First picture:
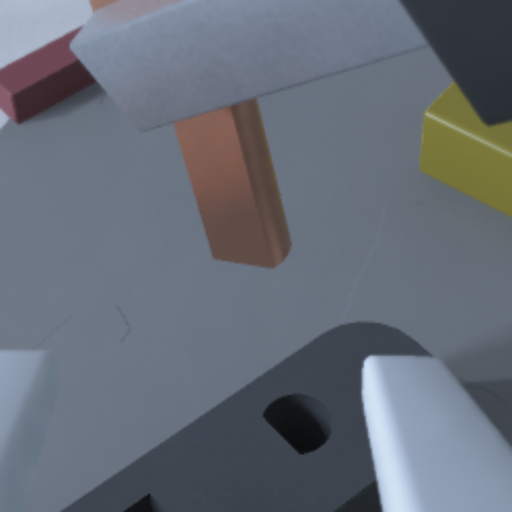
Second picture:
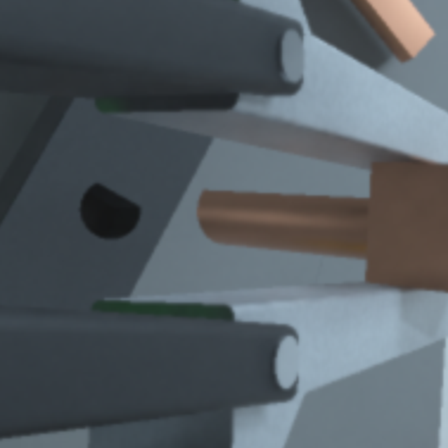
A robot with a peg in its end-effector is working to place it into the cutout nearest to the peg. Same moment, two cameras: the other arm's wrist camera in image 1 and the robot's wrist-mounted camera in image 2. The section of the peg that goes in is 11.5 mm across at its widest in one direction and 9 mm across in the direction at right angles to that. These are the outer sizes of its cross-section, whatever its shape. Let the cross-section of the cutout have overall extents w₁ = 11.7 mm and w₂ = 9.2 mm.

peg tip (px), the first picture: (252, 248)
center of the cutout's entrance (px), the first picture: (296, 423)
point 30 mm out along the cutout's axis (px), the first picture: (296, 307)
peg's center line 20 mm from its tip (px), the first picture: (222, 138)
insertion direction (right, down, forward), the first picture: [0.00, 0.67, 0.74]
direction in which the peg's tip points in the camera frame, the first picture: [0.18, 0.75, 0.64]
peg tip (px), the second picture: (226, 210)
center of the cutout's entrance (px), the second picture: (111, 209)
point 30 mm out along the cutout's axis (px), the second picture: (164, 206)
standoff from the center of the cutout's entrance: 39 mm
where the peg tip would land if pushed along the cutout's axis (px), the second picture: (147, 214)
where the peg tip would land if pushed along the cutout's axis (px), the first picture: (257, 406)

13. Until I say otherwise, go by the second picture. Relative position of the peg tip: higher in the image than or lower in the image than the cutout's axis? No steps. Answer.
lower

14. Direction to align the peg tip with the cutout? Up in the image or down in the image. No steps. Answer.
up

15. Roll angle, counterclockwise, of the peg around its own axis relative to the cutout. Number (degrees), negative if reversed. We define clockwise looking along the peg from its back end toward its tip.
27

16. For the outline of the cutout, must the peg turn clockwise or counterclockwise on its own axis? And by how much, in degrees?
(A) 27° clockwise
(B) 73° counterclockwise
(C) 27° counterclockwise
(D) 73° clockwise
A

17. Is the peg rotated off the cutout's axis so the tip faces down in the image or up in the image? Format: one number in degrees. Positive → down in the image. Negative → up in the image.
-4

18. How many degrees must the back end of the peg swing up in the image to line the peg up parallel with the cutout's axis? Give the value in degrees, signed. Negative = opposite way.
4

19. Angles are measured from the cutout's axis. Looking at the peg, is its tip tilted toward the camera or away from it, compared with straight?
toward

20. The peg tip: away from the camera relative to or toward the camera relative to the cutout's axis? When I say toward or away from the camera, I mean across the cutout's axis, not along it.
away

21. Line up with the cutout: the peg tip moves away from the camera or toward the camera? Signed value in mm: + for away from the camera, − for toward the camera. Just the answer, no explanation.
-7
